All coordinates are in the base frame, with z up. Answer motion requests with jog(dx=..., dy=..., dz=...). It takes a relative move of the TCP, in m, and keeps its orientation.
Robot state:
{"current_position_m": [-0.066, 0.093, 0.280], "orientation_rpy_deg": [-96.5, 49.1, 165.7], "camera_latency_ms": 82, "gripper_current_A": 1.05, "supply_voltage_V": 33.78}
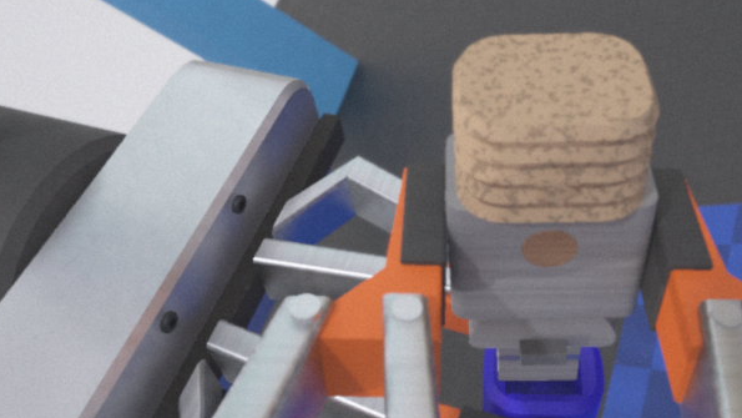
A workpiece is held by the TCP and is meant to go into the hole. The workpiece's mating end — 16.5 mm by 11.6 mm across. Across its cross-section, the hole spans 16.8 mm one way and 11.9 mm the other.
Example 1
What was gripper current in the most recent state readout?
1.05 A
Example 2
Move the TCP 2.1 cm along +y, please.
jog(dx=0.000, dy=0.021, dz=0.000)
